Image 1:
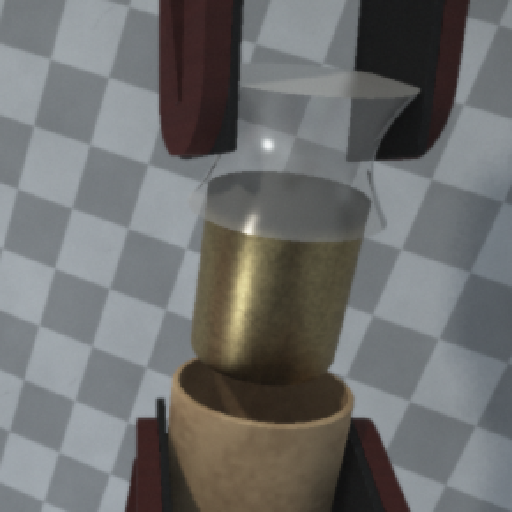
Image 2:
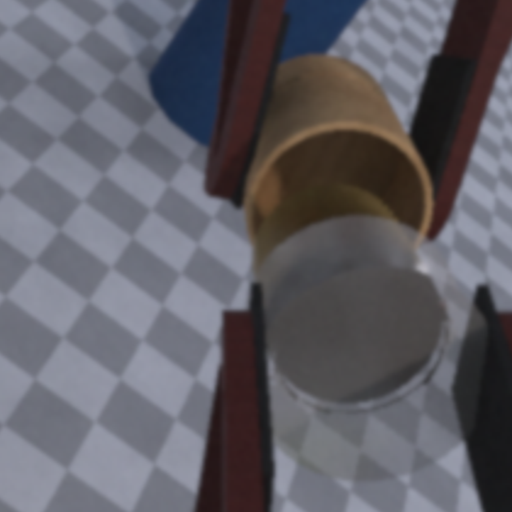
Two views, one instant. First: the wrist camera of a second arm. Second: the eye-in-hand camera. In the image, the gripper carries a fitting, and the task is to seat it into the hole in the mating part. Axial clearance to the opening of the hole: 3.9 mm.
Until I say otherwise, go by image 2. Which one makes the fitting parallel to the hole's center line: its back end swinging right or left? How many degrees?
2° left

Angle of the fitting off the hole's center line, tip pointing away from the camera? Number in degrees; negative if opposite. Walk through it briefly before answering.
If it were straight, the fitting would be seen about 27° from end-on
It's seen about 23° from end-on
Its back end leans 27 - 23 = 4° closer to the camera, so its tip points farther from the camera
Answer: 4

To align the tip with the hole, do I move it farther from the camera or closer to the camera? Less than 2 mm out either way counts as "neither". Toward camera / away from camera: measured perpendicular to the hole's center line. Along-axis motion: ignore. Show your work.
Image 2: tip at (327, 254), hole at (338, 212)
Image 1: tip at (260, 352), hole at (262, 384)
Let g be the gap along the axis, d the offset away from image 2's camera, and s the offset to the right in image 2
s ≈ -4.2 mm
In image 2 it looks 7.0 mm out along the axis: 0.42 g + 0.91 d + 0.02 s = 7.0
In image 1 it looks 6.5 mm out along the axis: 0.92 g + 0.28 d - 0.28 s = 6.5
Solving: g = 4.0 mm, d = 5.9 mm
Answer: Closer

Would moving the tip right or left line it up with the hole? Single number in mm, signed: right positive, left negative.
4.2
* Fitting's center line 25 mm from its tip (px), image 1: (281, 230)
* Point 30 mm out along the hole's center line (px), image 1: (285, 230)
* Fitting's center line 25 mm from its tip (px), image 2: (347, 308)
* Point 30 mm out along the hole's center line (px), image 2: (360, 285)
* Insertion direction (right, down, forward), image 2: [0.02, -0.51, 0.86]
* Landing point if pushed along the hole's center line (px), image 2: (324, 245)
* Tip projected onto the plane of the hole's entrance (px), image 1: (258, 369)
